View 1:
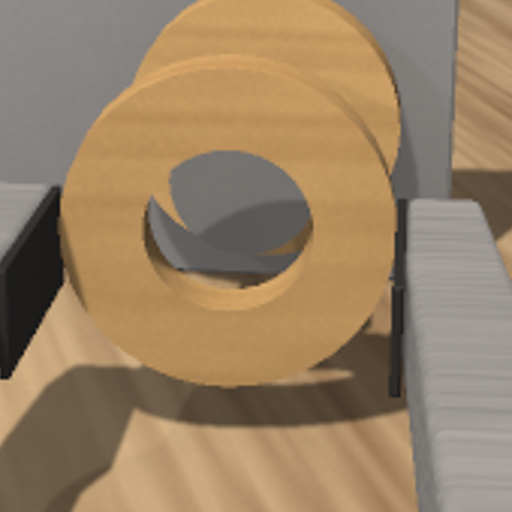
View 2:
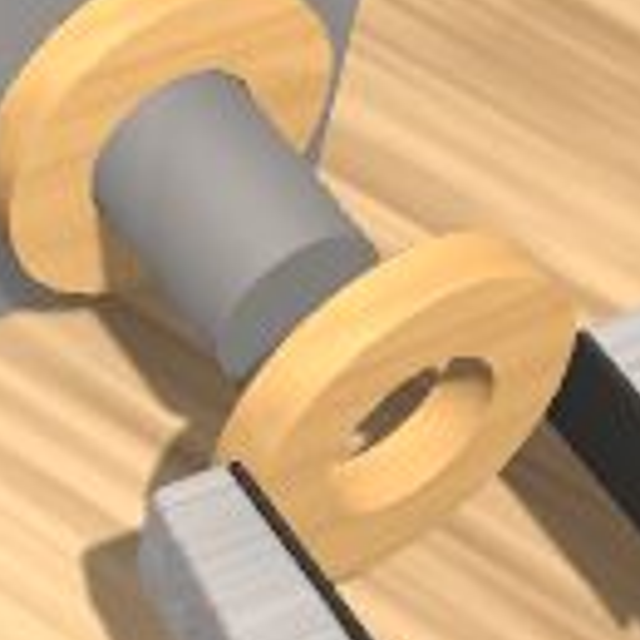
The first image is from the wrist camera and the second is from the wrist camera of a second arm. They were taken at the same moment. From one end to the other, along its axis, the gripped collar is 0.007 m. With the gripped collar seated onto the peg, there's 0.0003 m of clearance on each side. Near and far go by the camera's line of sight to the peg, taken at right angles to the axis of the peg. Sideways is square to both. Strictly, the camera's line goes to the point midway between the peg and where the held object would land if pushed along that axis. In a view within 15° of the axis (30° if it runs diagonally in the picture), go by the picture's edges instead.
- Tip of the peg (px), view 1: (243, 184)
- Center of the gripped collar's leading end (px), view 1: (231, 212)
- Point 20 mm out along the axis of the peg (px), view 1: (224, 242)
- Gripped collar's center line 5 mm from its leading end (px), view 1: (228, 226)
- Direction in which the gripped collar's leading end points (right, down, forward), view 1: [-0.01, -0.26, 0.96]
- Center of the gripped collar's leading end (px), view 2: (370, 391)
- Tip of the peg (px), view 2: (299, 310)
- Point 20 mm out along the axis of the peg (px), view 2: (409, 449)
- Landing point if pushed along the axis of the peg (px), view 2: (300, 303)
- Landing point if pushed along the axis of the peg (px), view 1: (243, 177)

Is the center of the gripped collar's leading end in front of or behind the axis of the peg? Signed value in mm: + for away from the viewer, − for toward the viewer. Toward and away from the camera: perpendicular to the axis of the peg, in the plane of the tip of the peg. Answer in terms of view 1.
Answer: -0.9

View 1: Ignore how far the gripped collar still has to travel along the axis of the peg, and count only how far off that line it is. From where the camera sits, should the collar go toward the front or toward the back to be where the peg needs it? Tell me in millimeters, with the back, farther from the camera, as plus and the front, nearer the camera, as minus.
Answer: +0.9 mm

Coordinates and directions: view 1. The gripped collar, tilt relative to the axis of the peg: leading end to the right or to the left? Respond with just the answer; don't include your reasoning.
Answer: Left

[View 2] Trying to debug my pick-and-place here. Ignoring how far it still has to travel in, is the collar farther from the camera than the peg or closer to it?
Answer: Closer

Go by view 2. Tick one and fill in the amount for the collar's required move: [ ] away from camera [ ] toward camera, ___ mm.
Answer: Away from camera, 0.8 mm
